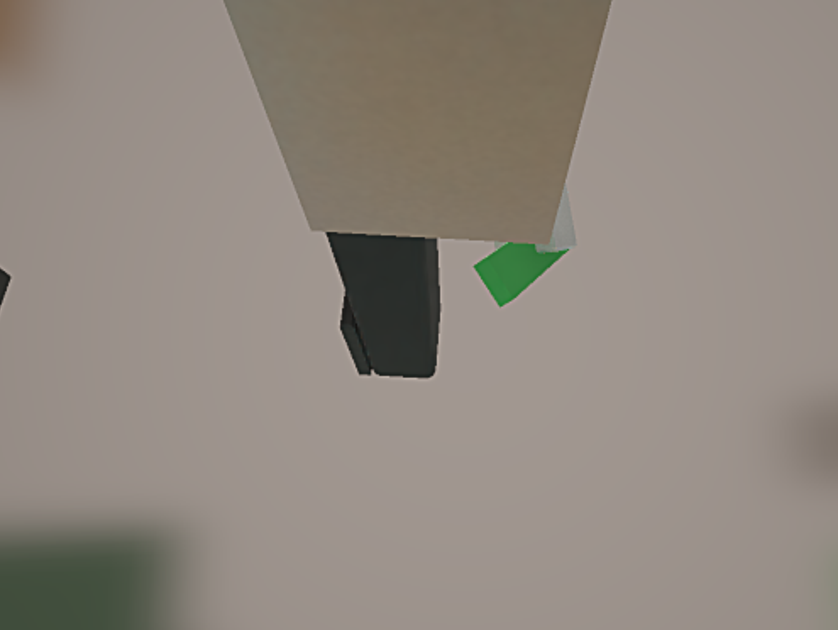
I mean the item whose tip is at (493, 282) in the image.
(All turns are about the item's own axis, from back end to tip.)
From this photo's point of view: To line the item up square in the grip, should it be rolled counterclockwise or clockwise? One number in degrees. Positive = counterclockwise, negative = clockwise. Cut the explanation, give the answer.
-17
